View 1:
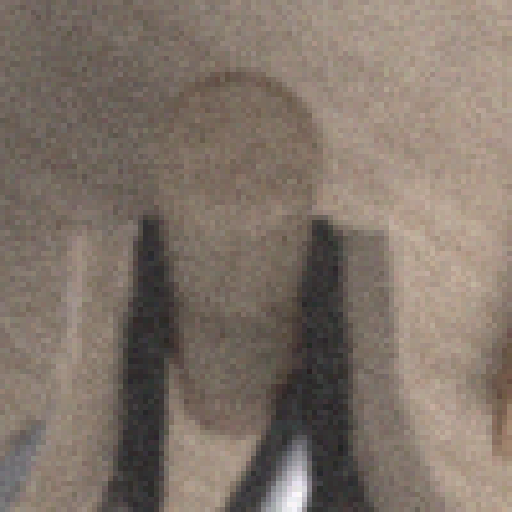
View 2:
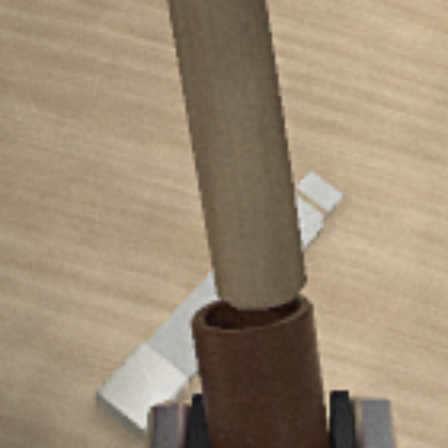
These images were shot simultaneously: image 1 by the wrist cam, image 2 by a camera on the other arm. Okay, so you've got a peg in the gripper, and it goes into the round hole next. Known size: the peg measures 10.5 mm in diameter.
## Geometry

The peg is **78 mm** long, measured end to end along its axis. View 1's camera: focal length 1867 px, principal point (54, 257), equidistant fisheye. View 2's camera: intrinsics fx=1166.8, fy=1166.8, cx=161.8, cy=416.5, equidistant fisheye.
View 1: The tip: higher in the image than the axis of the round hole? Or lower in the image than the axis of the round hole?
lower

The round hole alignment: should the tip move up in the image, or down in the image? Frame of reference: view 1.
up

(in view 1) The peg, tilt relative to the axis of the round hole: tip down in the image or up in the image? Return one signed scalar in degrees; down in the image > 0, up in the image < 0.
0
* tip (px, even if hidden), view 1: (236, 353)
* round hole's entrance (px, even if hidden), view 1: (234, 320)
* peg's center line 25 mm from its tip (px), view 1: (236, 307)
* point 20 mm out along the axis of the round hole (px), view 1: (234, 281)
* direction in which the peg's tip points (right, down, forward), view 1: [0.09, 0.21, 0.97]
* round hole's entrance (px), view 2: (250, 310)
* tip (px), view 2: (263, 297)
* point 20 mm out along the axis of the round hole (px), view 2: (225, 146)
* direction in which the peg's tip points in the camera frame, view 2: [0.17, 0.90, 0.40]
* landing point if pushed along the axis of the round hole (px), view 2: (266, 318)
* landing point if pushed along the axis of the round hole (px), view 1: (236, 357)

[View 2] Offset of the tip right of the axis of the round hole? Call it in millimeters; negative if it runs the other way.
1.6

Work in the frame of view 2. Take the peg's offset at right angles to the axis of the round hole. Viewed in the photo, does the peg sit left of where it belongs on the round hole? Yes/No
No
